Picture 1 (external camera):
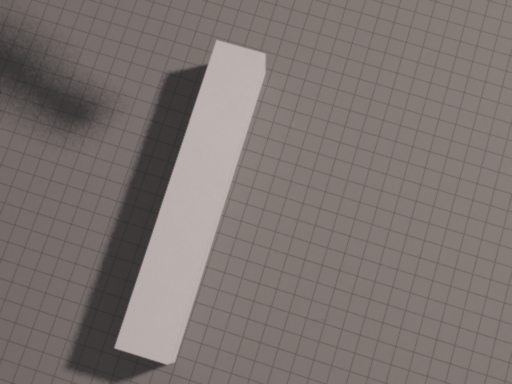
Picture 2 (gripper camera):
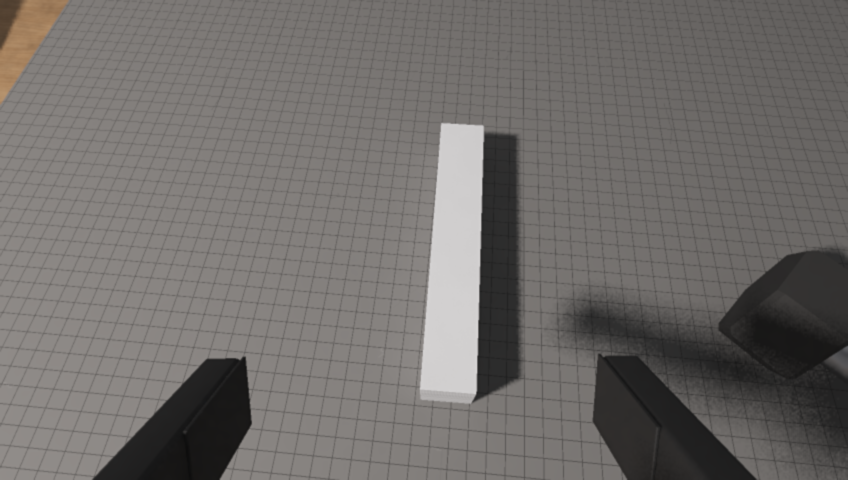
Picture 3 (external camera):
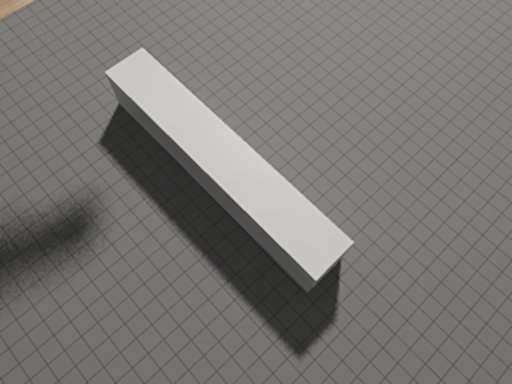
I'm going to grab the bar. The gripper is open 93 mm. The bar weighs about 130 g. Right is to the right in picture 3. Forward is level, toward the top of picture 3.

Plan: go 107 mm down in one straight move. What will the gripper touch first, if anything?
Nothing
